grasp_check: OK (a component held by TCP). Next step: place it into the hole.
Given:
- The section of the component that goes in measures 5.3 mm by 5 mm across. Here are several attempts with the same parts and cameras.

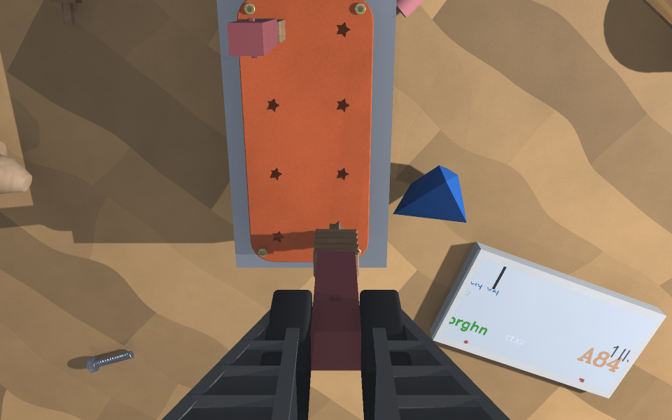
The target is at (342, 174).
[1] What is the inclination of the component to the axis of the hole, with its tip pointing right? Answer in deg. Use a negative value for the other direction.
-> 0
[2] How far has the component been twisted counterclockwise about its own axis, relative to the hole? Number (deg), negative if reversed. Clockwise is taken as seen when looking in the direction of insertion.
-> 0
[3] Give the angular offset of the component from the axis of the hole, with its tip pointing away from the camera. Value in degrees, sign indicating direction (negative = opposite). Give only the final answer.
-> +2
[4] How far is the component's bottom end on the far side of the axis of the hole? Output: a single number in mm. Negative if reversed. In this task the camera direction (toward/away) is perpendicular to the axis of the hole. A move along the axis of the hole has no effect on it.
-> -0.9
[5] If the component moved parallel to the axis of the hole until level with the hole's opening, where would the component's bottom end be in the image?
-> (336, 172)

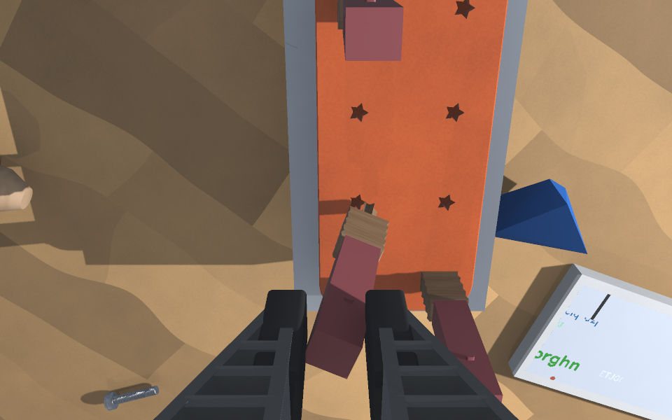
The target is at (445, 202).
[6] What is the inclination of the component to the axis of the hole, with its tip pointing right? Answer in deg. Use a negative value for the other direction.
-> +9
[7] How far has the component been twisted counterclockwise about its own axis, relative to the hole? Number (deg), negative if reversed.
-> -20
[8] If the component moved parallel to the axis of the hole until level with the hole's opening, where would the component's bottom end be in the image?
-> (368, 204)

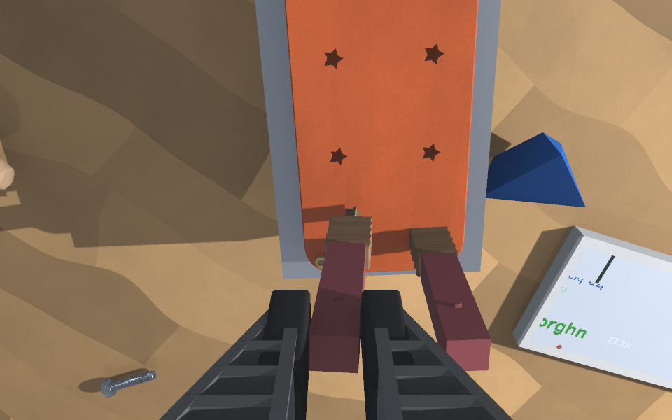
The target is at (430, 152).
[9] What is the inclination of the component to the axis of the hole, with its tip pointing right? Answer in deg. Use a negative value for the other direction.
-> +5
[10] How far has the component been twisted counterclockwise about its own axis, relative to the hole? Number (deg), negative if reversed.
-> -2
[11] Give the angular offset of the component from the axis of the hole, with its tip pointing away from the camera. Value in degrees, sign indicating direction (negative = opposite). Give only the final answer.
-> +2
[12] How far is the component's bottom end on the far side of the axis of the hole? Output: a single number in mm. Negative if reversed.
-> +13.0
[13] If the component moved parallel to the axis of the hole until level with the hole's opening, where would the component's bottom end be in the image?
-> (353, 210)

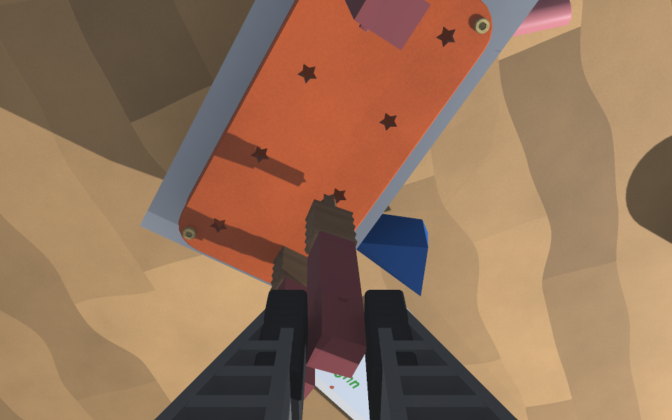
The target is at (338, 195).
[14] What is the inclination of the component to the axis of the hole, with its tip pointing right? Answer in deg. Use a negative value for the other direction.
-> 0
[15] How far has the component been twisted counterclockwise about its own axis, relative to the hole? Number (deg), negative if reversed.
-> +9
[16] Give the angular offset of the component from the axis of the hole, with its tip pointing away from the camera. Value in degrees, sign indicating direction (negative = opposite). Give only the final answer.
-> 0
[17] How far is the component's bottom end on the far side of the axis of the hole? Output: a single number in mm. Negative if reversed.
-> -1.7
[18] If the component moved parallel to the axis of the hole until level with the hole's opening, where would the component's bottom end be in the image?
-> (327, 192)

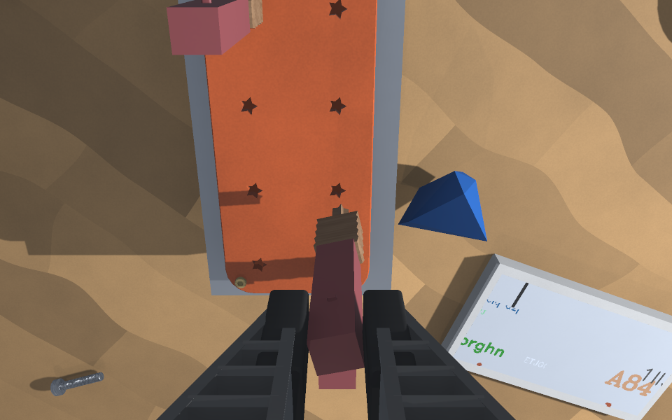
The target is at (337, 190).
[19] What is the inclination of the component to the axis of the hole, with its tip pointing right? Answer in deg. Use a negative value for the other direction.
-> +1
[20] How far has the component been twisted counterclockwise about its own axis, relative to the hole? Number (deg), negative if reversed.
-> +13
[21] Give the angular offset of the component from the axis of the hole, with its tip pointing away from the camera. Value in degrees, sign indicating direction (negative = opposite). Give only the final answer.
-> 0
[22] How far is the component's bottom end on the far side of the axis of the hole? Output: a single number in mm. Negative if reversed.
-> +0.8
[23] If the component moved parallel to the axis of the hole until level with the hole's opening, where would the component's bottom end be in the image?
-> (340, 192)
